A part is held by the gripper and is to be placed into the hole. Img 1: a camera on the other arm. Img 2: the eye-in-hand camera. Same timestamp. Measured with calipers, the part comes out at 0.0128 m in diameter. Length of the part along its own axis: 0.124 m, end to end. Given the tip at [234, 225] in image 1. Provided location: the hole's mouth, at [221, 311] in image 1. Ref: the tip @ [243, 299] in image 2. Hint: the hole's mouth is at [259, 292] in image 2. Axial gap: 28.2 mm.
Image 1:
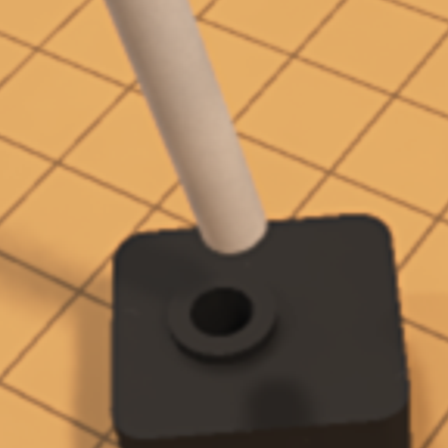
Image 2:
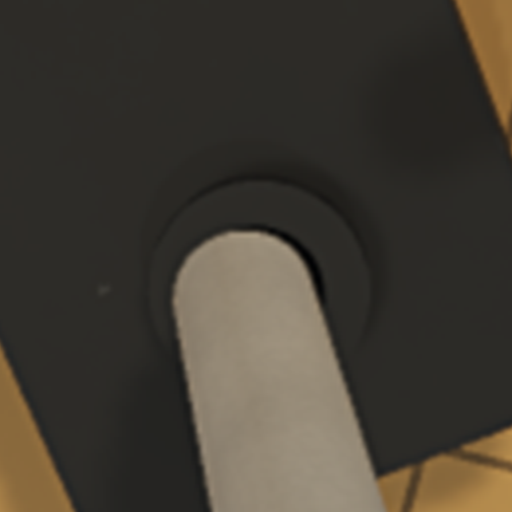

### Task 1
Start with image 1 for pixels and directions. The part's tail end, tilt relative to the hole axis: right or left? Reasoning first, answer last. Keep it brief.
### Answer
Tip at [234, 225]
50 mm back along its center line: [166, 51]
If it were straight, that would be at [205, 29]
The difference has a component of 42.0 px left
At about 5.94 px/mm, that's 42.0 / 5.94 = 7.1 mm
Its tail end leans asin(7.1 / 50) = 8° that way, so its tip points right
So: Left
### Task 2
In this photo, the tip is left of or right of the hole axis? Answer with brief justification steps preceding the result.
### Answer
Tip at [234, 225], hole at [221, 311]
Gap along the axis ≈ 28.2 mm
Pushed straight in, it lands at [247, 316]
Its miss has a component of 24.4 px right
Scale that way ≈ 4.84 px/mm
Offset = 24.4 / 4.84 = 5.0 mm
So: Right
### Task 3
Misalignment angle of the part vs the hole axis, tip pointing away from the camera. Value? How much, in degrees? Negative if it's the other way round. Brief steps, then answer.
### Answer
Tip at [234, 225]
50 mm back along its center line: [166, 51]
If it were straight, that would be at [205, 29]
The difference has a component of 13.5 px towards the camera
At about 3.99 px/mm, that's 13.5 / 3.99 = 3.4 mm
Its tail end leans asin(3.4 / 50) = 4° that way, so its tip points away from the camera
So: +4
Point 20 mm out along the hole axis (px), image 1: [211, 248]
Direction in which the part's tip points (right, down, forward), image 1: [0.21, 0.51, 0.83]
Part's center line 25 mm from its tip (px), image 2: [267, 390]
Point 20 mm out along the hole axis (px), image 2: [250, 337]
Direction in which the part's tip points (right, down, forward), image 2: [-0.12, -0.45, 0.89]
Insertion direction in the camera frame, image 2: [0.01, -0.37, 0.93]
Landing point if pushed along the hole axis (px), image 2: [256, 238]
